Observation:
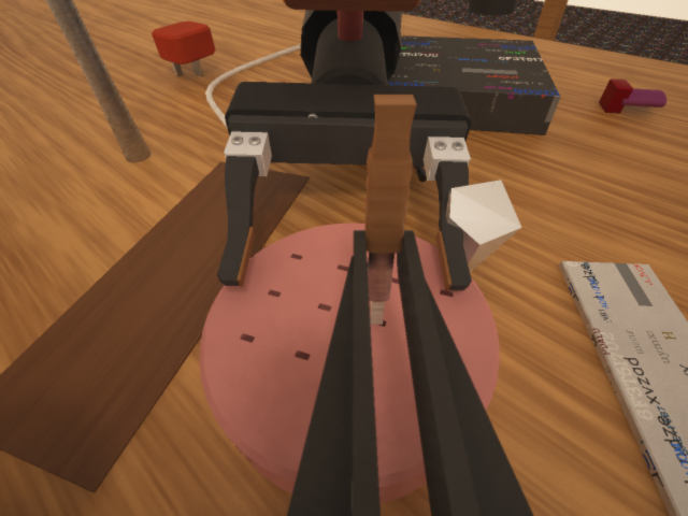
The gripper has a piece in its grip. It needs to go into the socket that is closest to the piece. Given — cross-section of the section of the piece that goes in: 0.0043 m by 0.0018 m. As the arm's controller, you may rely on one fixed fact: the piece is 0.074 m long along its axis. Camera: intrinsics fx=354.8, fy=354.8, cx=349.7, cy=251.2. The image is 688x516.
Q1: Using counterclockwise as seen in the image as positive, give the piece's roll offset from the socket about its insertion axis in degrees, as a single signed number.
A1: 19
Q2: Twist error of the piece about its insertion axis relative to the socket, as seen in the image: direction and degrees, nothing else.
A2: counterclockwise 19°
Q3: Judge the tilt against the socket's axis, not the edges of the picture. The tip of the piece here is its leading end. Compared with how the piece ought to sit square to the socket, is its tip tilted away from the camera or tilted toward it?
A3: Toward it
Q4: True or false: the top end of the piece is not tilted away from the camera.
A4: False
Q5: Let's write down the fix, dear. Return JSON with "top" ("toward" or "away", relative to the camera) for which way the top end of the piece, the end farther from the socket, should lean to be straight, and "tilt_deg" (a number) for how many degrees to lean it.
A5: {"top": "toward", "tilt_deg": 4}
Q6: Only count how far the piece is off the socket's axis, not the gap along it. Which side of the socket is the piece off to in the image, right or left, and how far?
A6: Left, 1.1 mm
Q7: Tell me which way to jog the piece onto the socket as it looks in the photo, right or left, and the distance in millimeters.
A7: Right, 1.1 millimeters
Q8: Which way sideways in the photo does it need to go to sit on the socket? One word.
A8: right
